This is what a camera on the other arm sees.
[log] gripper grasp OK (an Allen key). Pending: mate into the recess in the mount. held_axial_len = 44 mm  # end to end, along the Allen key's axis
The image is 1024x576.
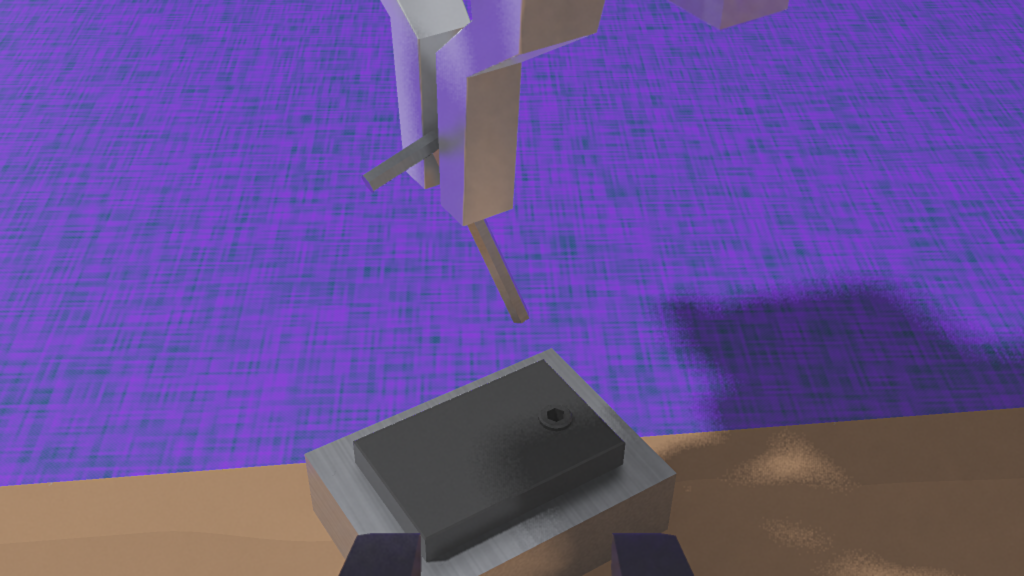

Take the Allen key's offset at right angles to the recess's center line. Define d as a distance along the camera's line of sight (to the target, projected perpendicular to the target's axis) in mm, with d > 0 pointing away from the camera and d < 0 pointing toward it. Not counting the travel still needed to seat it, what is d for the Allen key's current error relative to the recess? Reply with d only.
-5
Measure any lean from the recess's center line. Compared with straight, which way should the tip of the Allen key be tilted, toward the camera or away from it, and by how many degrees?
Away from the camera, 2°
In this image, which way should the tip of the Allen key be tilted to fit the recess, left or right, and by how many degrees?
Left, 21 degrees
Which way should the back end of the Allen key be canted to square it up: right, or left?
It should be canted right.
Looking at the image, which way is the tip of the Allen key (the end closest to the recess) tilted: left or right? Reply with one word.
right
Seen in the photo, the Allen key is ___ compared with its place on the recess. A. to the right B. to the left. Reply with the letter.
B
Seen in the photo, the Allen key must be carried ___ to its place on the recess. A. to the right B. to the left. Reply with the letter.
A
